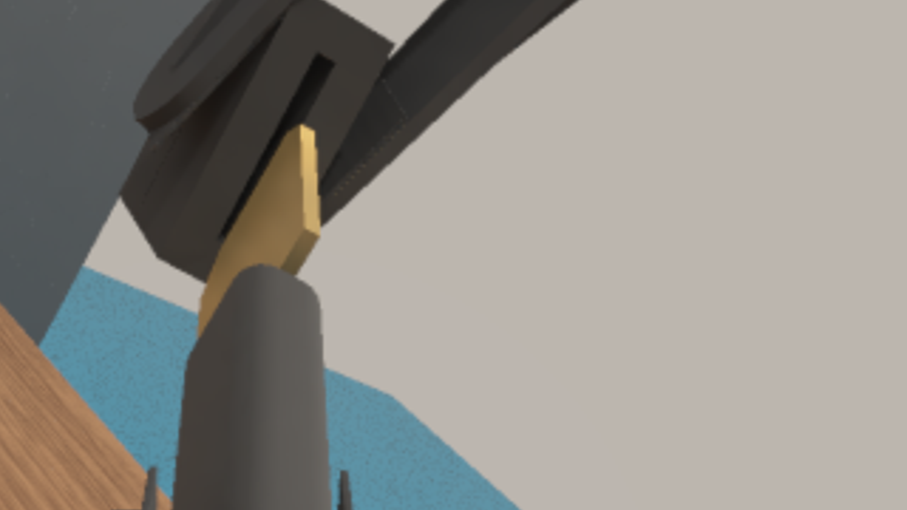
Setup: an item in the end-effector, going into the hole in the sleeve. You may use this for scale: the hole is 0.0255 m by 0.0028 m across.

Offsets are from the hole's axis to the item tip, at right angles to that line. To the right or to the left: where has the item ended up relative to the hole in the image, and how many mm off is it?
To the left, 2.8 mm

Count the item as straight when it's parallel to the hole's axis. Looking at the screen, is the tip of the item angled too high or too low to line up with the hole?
Too high

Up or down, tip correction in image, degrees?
Down 10°

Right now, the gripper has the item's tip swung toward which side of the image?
Right

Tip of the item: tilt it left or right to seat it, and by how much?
Left by 11°

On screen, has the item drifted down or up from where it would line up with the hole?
Down

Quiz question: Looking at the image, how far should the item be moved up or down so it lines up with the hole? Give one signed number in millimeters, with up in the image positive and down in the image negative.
+4.5 mm

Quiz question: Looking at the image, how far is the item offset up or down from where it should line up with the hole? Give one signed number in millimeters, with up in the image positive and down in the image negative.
-4.5 mm
